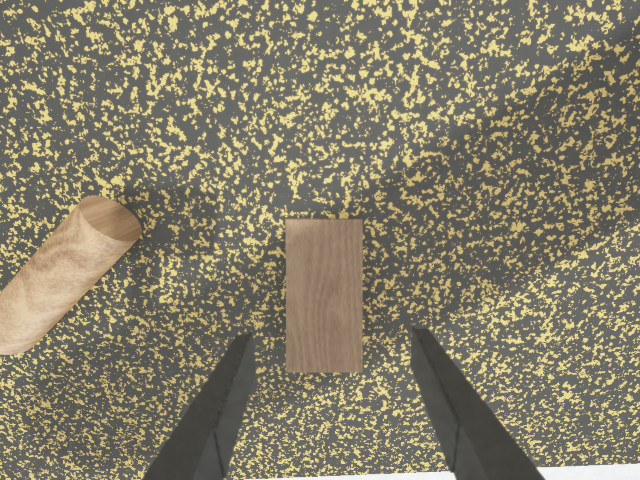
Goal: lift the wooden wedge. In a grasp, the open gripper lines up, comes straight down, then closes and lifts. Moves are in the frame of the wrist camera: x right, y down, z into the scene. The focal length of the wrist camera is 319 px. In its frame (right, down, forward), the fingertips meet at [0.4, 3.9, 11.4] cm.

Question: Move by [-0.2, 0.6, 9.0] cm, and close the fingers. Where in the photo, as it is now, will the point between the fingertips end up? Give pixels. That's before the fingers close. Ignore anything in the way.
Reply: [323, 310]

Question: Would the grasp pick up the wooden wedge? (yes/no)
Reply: yes
